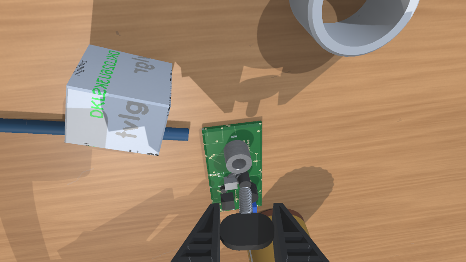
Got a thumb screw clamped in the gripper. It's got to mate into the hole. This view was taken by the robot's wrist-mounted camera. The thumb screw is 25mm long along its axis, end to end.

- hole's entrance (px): (239, 164)
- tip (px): (245, 190)
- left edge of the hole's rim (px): (232, 165)
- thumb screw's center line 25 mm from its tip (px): (247, 247)
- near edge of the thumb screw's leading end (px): (244, 186)
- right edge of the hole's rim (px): (246, 162)
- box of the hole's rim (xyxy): [232, 158, 246, 169]
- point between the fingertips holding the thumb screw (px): (246, 215)
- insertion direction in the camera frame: [-0.14, -0.60, 0.79]
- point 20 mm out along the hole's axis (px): (247, 200)
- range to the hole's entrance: 13.9 cm
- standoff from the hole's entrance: 15 mm
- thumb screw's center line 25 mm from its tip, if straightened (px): (257, 247)
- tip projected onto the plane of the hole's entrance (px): (239, 163)

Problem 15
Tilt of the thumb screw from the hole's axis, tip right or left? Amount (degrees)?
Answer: right, 7°

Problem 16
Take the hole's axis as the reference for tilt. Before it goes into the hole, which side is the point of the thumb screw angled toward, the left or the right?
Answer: It's angled toward the right.
